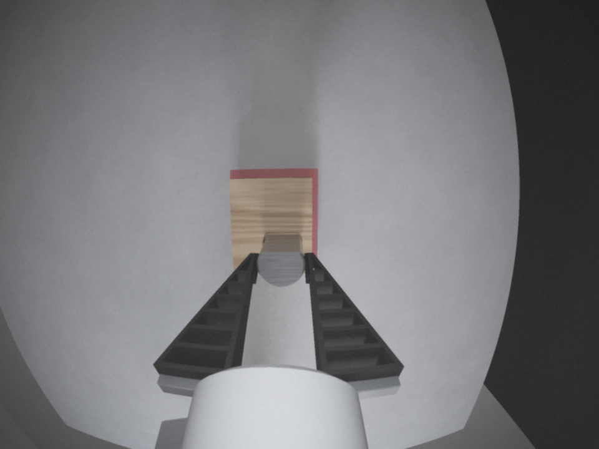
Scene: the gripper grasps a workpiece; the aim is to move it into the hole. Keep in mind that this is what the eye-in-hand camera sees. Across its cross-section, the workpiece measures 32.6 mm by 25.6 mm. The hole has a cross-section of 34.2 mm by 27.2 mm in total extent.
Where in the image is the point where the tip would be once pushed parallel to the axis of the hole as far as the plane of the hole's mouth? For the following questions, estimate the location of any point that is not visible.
x=283, y=244

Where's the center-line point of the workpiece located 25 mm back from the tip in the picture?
x=282, y=253

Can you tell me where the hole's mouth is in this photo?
x=282, y=244

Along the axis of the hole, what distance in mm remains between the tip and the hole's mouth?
Unclear from this far: about 0 to 18 mm. A closer look would help.

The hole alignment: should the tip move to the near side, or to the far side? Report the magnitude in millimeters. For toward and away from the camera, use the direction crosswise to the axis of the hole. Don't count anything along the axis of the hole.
Far side, 0.3 mm

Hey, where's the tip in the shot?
x=283, y=244

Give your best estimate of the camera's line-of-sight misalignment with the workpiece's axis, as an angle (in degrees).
15 degrees

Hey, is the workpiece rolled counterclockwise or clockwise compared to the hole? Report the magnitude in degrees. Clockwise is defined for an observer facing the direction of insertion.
0 degrees

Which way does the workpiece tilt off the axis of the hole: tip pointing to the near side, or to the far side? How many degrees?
0 degrees

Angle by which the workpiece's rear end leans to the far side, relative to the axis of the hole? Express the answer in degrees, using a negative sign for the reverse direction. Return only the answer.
0

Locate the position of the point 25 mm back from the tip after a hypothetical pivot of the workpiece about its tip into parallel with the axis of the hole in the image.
x=282, y=253

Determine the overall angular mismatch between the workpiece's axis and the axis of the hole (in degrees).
0 degrees
